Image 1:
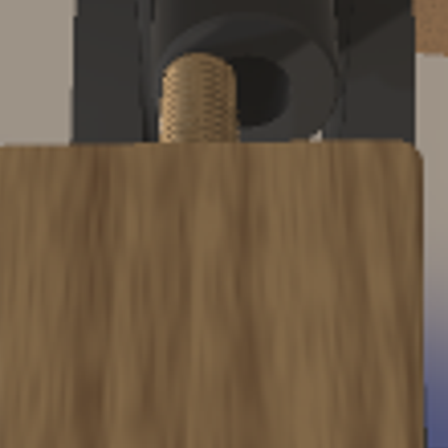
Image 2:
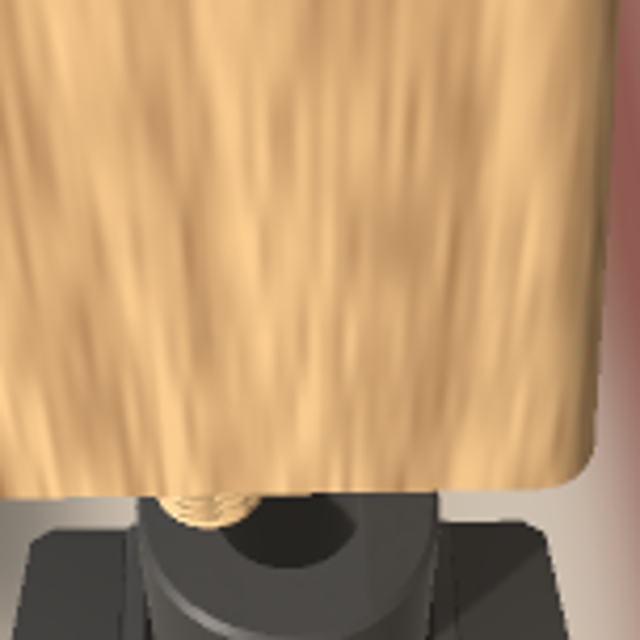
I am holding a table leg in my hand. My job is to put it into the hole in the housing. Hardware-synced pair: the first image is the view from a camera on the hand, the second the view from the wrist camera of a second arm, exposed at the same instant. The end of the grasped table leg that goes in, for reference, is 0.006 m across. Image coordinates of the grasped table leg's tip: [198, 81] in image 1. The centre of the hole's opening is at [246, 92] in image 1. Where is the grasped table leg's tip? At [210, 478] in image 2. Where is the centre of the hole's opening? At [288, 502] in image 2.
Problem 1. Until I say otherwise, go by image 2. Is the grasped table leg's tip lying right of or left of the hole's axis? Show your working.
Tip at [210, 478], hole at [288, 502]
Gap along the axis ≈ 0.1 mm
Pushed straight in, it lands at [211, 479]
Its miss has a component of 76.0 px left
Scale that way ≈ 20.14 px/mm
Offset = 76.0 / 20.14 = 3.8 mm
So: Left

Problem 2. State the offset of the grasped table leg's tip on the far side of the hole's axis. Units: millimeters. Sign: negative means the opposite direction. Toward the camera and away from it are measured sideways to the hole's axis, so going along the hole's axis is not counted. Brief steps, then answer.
Image 2: tip at [210, 478], hole at [288, 502]
Image 1: tip at [198, 81], hole at [246, 92]
Let g be the gap along the axis, d the offset away from image 2's camera, and s the offset to the right in image 2
s ≈ -3.8 mm
In image 2 it looks 1.2 mm out along the axis: 0.49 g + 0.87 d + 0.04 s = 1.2
In image 1 it looks -1.1 mm out along the axis: 0.64 g - 0.77 d = -1.1
Solving: g = 0.1 mm, d = 1.5 mm
So: 1.5
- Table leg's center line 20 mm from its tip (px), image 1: [201, 260]
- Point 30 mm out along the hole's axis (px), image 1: [258, 375]
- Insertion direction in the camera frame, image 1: [-0.01, -0.78, 0.62]
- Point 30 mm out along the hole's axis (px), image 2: [282, 87]
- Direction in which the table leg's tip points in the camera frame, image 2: [-0.01, 0.62, 0.79]
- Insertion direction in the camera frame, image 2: [-0.01, 0.62, 0.79]
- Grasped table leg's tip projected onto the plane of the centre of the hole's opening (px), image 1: [198, 79]

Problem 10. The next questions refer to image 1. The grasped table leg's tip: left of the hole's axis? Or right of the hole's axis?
Left

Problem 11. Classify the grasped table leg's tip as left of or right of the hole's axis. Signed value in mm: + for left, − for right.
3.8
